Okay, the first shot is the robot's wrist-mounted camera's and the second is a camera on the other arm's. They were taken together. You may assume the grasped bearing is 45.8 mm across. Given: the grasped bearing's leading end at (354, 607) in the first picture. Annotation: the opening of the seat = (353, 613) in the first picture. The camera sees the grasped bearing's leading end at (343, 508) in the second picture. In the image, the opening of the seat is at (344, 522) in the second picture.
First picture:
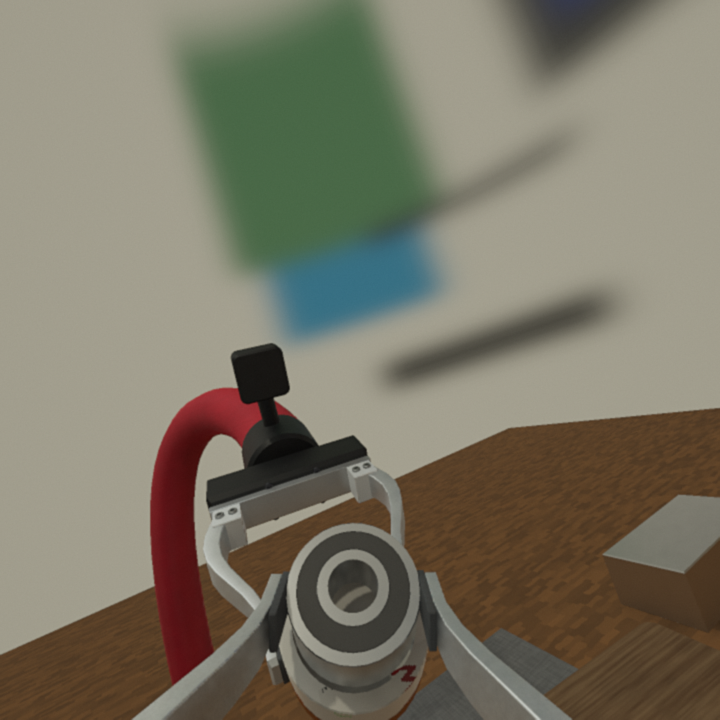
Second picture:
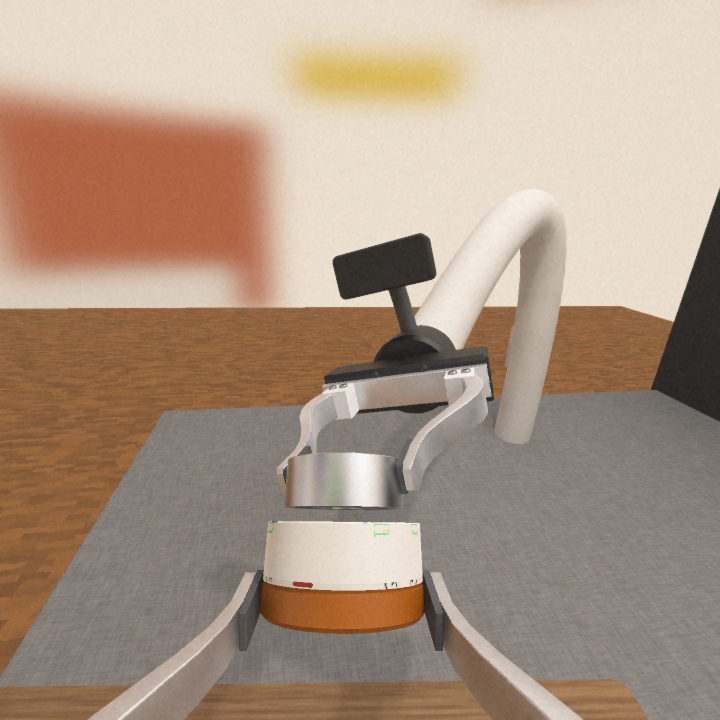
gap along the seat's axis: 5.0 mm
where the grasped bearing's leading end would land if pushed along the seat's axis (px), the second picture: (343, 522)
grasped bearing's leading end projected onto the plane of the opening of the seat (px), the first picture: (354, 613)
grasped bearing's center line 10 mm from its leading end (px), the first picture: (353, 594)
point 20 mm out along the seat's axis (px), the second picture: (345, 468)
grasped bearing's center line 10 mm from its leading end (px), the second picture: (344, 481)
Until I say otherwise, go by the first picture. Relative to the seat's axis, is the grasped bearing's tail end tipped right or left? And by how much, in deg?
0°
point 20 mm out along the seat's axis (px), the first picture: (352, 588)
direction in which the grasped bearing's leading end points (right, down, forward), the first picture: [0.03, 0.82, 0.57]
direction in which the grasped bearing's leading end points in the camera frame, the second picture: [-0.01, 0.92, -0.40]
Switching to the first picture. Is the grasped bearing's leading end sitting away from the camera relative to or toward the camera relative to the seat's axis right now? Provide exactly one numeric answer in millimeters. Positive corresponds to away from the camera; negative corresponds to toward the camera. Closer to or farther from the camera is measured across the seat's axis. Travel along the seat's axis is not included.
-0.1
